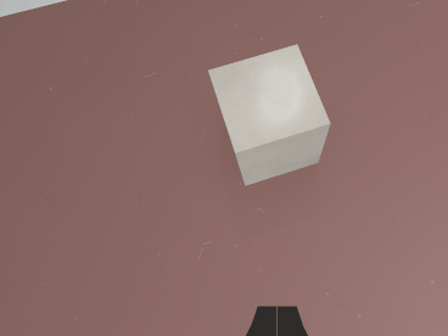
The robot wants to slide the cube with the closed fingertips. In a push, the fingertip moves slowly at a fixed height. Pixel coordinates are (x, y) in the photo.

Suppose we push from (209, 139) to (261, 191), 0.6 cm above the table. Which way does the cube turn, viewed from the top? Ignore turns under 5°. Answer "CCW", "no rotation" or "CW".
CCW
